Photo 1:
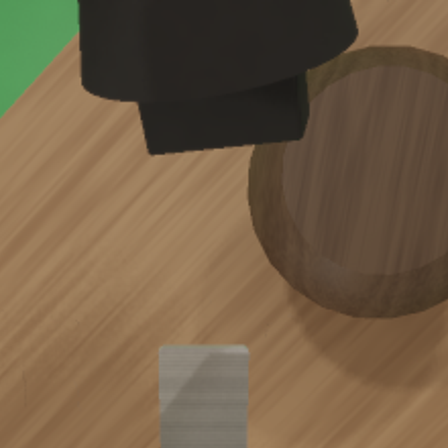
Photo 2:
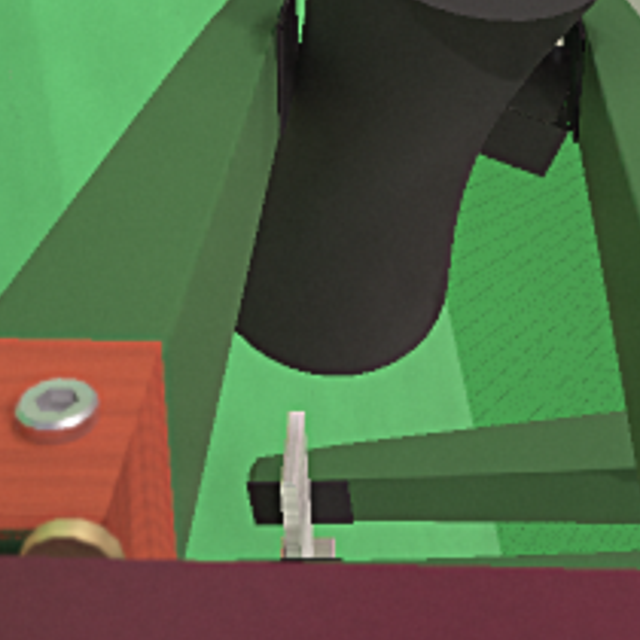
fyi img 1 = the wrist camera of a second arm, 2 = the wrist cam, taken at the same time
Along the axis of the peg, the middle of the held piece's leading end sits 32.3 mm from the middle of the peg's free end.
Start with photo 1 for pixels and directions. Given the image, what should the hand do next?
Tilt the held piece's rear end 10° right and 14° farther from the camera, pivoting on its leading end. Roll it 12° counterclockwise, as seen from its rear end. Shift the held piece 4 mm left and 5 mm farther from the camera. Then slide it straight on.
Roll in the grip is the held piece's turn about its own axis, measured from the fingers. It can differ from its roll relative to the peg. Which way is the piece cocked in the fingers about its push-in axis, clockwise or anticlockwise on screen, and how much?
clockwise, 13°
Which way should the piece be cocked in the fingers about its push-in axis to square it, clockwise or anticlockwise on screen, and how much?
anticlockwise, 13°
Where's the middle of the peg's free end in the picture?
[203, 346]
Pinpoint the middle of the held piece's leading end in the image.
[229, 135]
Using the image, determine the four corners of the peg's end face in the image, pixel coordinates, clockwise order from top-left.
[162, 345], [244, 345], [245, 347], [162, 347]
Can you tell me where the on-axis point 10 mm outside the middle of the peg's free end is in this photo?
[203, 284]
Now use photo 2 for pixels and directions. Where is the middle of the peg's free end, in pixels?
[292, 446]
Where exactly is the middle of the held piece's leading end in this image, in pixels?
[315, 297]
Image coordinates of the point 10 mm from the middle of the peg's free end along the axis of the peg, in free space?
[289, 408]
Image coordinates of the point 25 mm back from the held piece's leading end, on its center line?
[350, 206]
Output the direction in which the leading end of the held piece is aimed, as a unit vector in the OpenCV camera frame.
[-0.26, 0.62, 0.74]
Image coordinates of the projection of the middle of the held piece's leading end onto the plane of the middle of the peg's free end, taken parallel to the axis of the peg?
[322, 428]
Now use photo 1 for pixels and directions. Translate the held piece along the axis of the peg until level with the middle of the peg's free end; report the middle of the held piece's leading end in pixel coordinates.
[227, 355]
